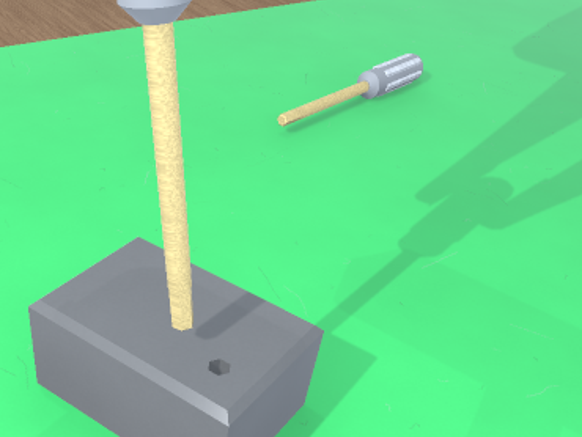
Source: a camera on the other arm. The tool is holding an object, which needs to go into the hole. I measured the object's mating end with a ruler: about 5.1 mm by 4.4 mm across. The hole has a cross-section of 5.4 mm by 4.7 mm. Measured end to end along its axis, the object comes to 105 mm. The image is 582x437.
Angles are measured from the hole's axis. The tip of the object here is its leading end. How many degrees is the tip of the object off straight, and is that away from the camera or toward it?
4.8°, toward the camera
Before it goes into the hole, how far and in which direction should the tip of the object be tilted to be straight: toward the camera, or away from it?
4.8° away from the camera
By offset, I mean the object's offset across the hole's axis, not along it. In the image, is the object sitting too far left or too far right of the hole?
Left
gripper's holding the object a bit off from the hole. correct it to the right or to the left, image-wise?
to the right
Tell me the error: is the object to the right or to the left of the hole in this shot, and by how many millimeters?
To the left, 8.9 millimeters
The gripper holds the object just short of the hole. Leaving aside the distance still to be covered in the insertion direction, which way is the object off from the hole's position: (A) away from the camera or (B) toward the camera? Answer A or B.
A
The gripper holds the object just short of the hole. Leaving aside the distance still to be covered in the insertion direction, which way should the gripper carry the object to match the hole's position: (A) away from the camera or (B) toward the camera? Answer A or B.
B
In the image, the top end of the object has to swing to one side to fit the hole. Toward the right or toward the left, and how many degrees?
Toward the right, 8.1°
